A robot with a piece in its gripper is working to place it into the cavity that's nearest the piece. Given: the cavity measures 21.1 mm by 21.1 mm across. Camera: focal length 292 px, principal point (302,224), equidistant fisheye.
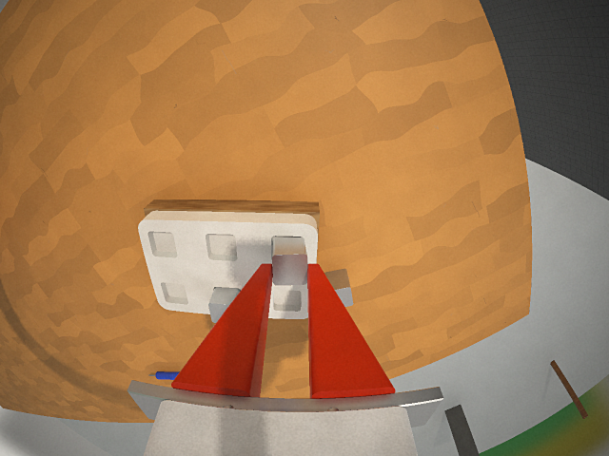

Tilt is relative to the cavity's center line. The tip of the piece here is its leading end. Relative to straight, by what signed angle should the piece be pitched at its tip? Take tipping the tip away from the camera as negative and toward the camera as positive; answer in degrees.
+7°
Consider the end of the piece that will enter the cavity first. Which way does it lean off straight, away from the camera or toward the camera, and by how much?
Away from the camera, 7°
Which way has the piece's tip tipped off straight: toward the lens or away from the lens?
Away from the lens, by 7°.
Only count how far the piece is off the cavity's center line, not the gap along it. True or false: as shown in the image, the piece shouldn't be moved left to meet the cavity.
False
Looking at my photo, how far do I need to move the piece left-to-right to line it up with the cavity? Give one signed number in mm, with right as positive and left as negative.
-1 mm
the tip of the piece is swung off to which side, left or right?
left
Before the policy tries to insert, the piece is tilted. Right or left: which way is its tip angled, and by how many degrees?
Left, 3 degrees
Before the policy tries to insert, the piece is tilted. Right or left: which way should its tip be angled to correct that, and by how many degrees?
Right, 3 degrees
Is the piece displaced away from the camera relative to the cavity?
No
